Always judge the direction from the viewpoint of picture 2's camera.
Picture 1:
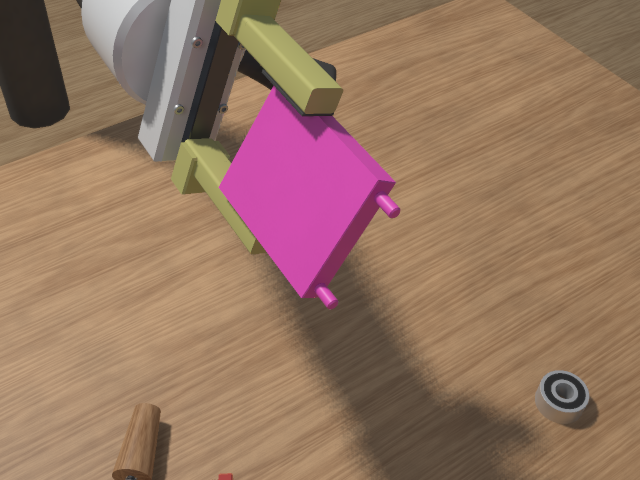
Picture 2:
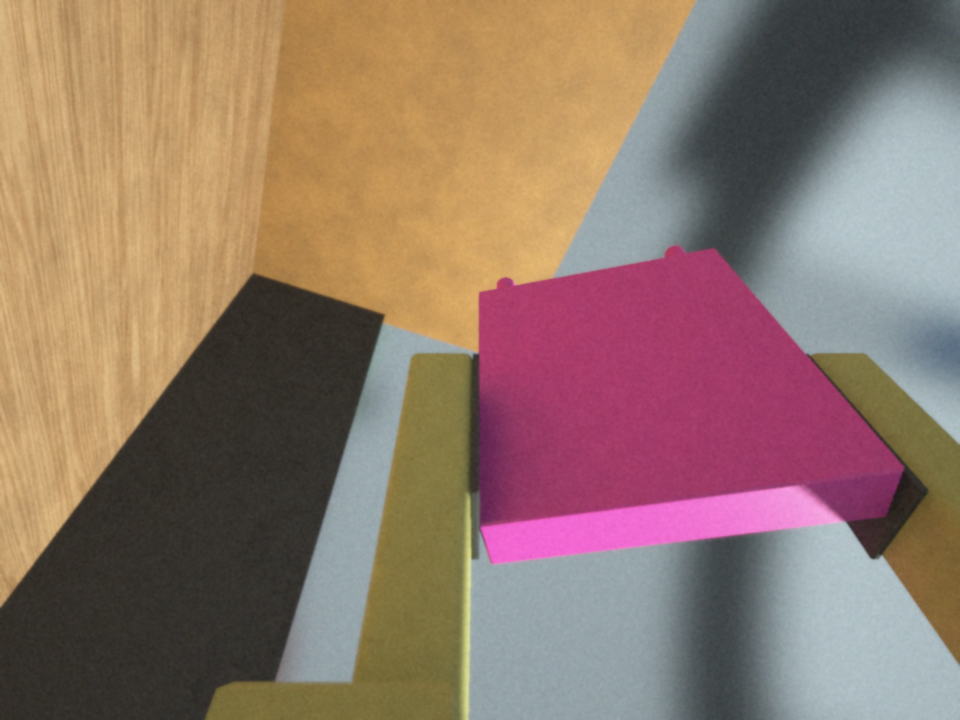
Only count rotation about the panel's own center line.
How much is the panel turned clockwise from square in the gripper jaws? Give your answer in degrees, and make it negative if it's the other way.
-12
